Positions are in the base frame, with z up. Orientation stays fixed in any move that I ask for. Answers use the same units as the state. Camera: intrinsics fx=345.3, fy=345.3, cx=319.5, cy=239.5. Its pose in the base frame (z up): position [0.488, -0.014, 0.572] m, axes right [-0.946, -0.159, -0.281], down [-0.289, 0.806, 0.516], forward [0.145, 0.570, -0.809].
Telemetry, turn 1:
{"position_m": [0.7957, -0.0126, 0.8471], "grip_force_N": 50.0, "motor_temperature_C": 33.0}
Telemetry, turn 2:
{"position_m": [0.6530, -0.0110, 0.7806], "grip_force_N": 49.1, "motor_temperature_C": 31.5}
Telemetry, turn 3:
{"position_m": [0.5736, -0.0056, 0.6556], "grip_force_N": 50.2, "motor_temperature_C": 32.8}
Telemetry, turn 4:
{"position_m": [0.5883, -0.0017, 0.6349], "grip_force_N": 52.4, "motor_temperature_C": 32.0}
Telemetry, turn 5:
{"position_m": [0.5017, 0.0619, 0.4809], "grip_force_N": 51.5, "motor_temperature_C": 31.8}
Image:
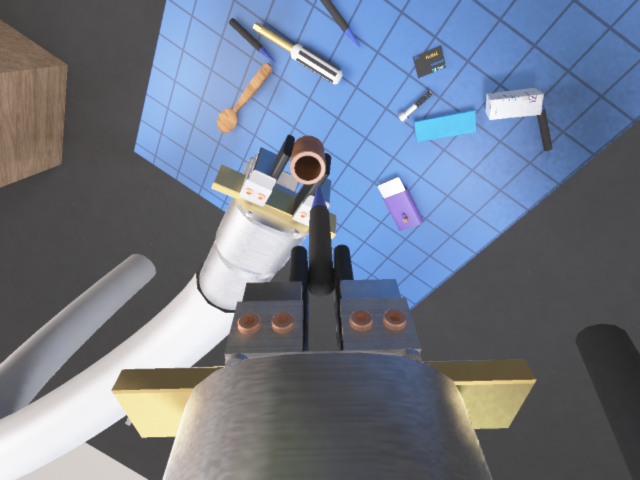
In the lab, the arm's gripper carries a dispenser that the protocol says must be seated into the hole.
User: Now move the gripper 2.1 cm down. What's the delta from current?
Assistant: [0.0000, 0.0000, -0.0210]
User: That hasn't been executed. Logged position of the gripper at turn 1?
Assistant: [0.7957, -0.0126, 0.8471]
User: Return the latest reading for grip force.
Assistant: 51.5 N
